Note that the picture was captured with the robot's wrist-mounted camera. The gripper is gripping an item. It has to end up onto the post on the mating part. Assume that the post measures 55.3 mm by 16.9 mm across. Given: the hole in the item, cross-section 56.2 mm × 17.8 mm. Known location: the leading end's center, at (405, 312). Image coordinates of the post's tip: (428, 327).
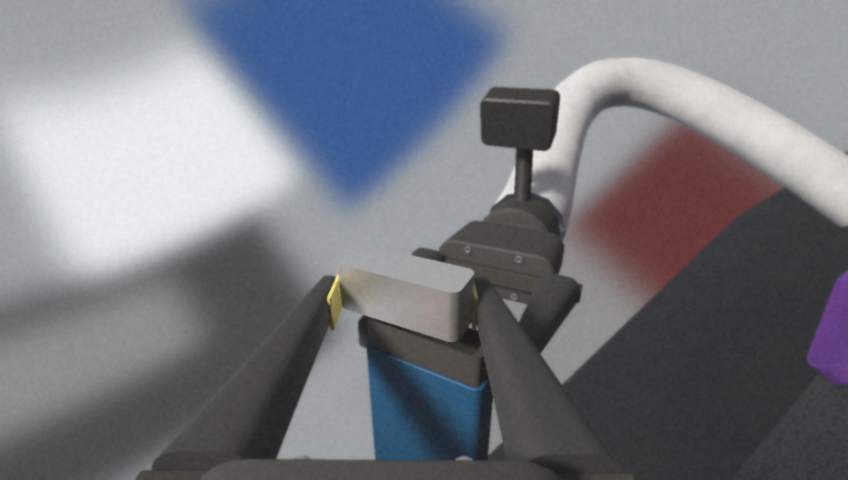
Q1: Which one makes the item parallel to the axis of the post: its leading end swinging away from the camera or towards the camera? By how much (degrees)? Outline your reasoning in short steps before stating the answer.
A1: If it were straight, the item would be seen about 56° from end-on
It's seen about 54° from end-on
Its back end leans 56 - 54 = 2° towards the camera, so its leading end points away from the camera
Final answer: Towards, 2°
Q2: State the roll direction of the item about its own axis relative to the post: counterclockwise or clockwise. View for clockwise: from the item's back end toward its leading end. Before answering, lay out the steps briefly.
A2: Across its leading end, its midline runs from (351, 296) to (466, 330)
Matched to the post, that would run from (353, 295) to (465, 332)
So it's rolled about 2° counterclockwise
Final answer: Counterclockwise
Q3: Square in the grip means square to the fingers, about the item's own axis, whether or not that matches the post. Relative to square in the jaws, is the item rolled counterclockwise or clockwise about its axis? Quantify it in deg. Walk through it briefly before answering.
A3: Across its leading end, its midline runs from (351, 296) to (466, 330)
Square in the fingers, that would run from (339, 313) to (470, 311)
So it's rolled about 27° clockwise
Final answer: Clockwise, 27°
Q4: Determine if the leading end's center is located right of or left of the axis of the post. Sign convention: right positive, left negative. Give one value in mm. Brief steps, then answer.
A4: Leading end at (405, 312), post at (428, 327)
Gap along the axis ≈ 3.5 mm
Pushed straight on, it lands at (405, 318)
Its miss has a component of 23.1 px left
Scale that way ≈ 2.27 px/mm
Offset = 23.1 / 2.27 = 10.2 mm
Final answer: -10.2
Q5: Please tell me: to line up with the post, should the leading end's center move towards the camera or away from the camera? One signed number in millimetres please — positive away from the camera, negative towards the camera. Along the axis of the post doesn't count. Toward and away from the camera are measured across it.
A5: -6.5
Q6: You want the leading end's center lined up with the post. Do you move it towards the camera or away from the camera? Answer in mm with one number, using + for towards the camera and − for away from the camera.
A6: 6.5
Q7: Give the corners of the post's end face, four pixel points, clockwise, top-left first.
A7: (365, 318), (386, 301), (496, 336), (480, 360)
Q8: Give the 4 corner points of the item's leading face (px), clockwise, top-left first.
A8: (338, 307), (364, 286), (475, 317), (456, 345)
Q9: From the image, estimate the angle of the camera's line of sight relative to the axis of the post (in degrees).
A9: 54°
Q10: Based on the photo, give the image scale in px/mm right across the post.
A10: 2.3
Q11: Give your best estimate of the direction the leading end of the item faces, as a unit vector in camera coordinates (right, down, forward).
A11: [0.02, 0.90, 0.43]
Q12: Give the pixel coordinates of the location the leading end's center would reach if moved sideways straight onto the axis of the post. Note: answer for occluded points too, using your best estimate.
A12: (428, 320)
